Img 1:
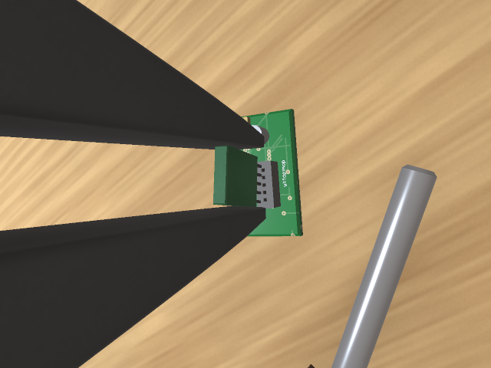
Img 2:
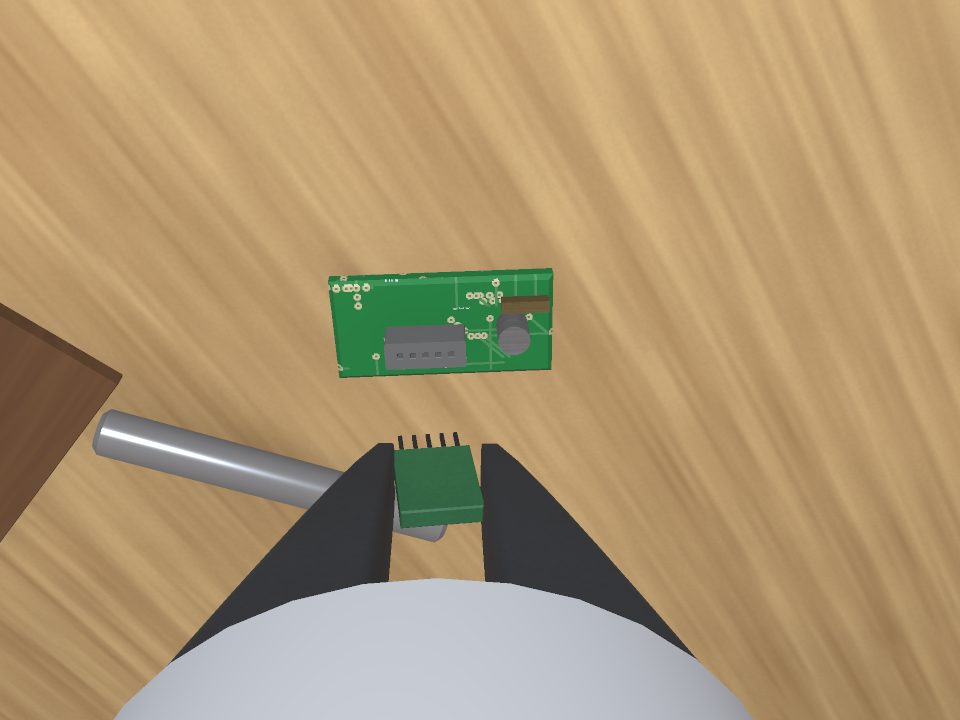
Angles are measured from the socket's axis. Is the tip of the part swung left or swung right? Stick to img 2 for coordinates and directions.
It's swung left.
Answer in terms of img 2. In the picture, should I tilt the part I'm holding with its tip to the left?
No
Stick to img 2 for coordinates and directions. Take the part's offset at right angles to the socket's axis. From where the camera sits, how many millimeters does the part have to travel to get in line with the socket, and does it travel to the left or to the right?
0.8 mm, to the left
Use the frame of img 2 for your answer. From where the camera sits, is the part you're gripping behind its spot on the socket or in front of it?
Behind
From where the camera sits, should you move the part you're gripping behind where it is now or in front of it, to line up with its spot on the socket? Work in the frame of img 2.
In front
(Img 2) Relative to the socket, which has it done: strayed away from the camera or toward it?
away
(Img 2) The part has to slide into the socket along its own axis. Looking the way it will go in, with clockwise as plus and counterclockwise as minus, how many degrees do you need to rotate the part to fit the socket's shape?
-3.0°
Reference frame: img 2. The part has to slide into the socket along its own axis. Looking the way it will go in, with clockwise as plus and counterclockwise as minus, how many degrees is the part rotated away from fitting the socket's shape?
+3.0°
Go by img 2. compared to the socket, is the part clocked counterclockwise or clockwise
clockwise
